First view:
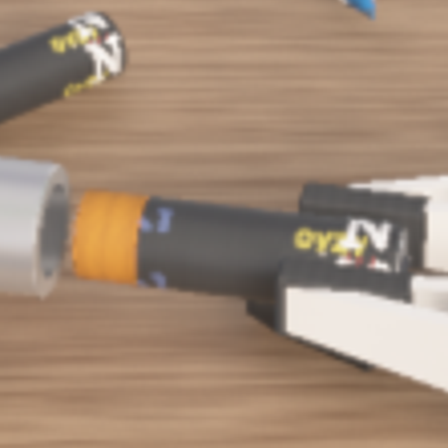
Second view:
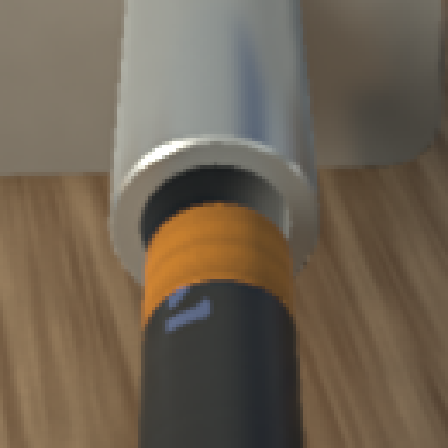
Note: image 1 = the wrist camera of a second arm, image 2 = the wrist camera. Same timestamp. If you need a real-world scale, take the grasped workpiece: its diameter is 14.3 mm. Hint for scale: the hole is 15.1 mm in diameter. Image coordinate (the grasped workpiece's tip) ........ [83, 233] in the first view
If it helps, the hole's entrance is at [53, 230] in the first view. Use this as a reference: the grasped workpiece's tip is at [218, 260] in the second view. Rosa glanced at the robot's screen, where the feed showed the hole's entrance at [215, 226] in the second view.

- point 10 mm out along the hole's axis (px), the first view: [114, 238]
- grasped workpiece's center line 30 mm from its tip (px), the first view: [270, 256]
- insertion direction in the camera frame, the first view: [-0.97, -0.09, 0.23]
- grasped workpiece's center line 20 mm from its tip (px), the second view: [221, 427]
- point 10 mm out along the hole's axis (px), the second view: [216, 300]
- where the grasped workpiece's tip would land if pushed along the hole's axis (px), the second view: [218, 226]
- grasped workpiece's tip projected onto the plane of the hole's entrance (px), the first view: [53, 229]
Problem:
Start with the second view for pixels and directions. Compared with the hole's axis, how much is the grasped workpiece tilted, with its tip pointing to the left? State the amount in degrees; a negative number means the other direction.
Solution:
0
